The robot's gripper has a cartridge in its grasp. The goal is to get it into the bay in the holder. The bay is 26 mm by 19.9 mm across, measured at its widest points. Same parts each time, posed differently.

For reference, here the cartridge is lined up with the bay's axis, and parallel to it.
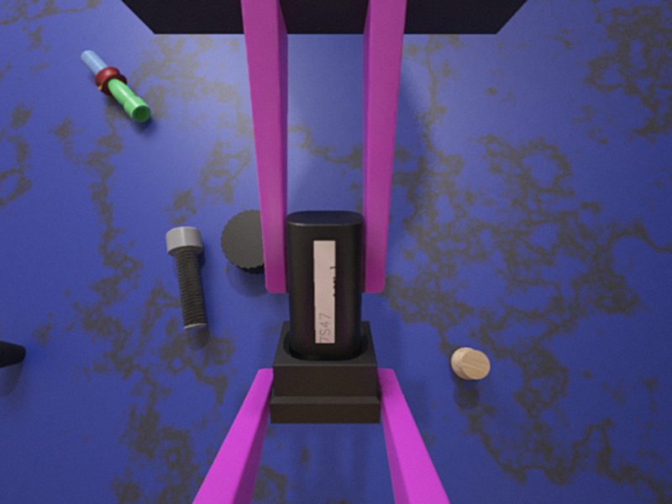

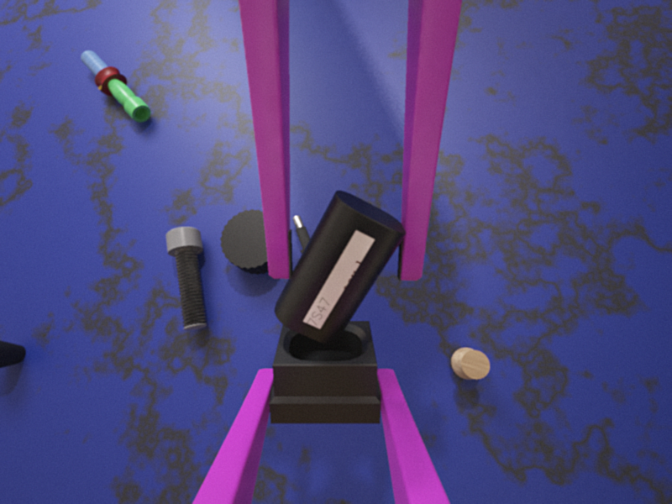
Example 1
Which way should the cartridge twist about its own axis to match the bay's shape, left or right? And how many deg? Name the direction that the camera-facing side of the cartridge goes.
0°

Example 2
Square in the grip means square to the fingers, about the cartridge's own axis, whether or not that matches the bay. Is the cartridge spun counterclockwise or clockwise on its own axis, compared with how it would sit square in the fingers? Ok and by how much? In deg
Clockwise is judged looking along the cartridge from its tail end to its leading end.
1° counterclockwise

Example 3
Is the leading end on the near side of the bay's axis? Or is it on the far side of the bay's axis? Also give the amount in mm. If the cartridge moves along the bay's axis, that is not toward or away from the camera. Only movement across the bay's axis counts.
0.8 mm to the far side

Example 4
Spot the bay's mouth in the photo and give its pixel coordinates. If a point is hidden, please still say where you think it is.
(325, 340)

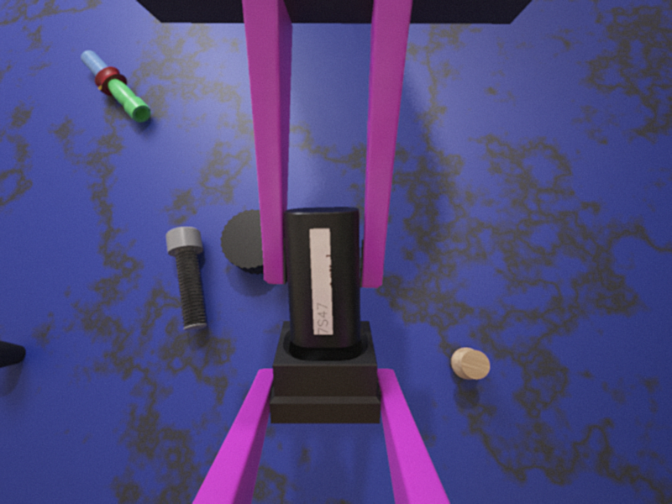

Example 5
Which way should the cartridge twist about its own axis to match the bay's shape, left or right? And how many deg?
3° right

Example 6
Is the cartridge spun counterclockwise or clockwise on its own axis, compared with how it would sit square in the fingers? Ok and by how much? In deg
0°

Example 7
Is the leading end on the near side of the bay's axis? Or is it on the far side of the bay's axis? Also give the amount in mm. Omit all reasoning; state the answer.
0.6 mm to the far side

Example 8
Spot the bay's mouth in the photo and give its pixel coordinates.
(325, 340)

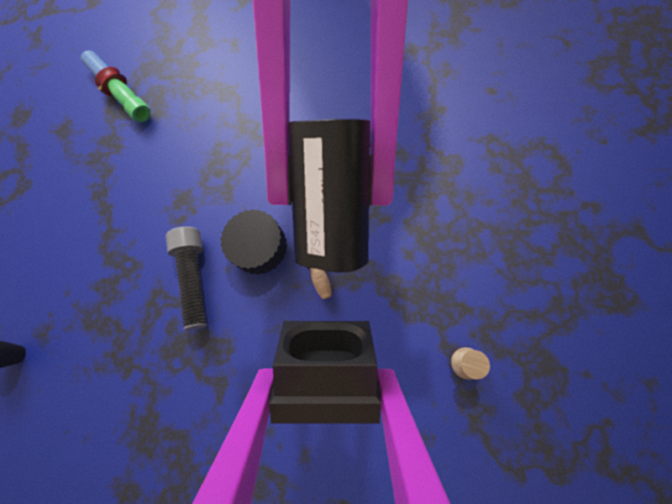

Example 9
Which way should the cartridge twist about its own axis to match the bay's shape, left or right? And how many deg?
31° right

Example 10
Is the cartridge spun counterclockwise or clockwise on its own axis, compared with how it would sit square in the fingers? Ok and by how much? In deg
31° clockwise

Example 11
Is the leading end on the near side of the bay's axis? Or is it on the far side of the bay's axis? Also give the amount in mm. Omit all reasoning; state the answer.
3.7 mm to the far side

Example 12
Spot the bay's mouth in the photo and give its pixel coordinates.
(325, 340)

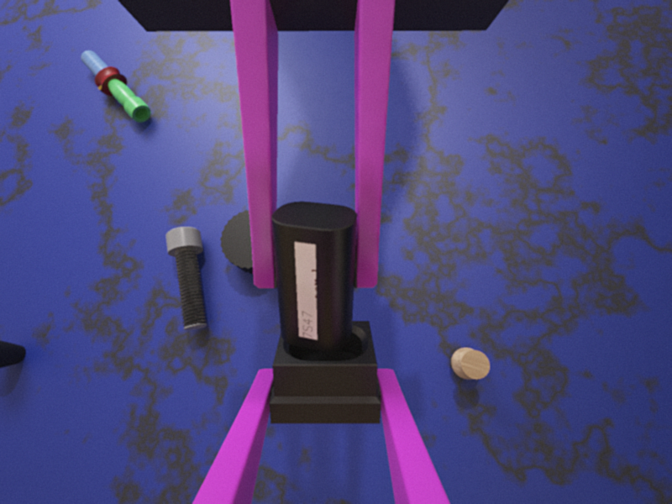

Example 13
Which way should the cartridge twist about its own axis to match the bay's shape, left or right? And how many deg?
15° right

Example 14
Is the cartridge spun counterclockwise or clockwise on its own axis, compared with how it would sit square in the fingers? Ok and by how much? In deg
15° clockwise

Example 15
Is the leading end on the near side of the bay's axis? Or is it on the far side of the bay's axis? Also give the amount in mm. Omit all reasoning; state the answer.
0.7 mm to the far side

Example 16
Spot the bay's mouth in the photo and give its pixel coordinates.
(325, 340)

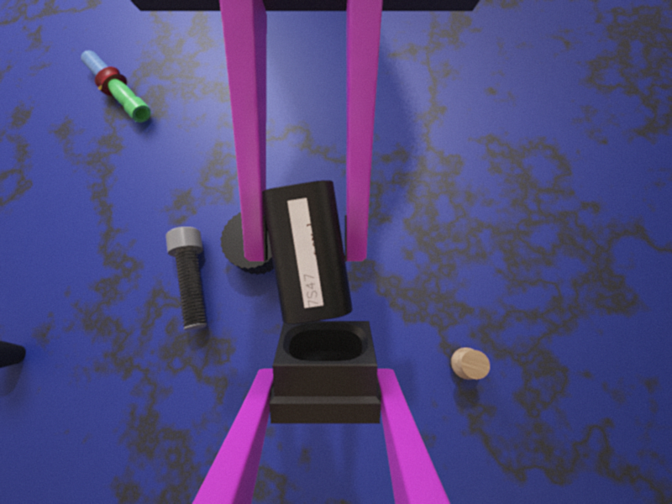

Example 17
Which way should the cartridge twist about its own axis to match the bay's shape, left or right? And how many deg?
0°

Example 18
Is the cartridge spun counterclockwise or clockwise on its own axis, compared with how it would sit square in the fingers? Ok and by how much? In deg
1° clockwise

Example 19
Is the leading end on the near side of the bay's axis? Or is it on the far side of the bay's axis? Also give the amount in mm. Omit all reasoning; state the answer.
1.7 mm to the far side

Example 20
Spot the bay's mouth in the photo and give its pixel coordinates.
(325, 340)
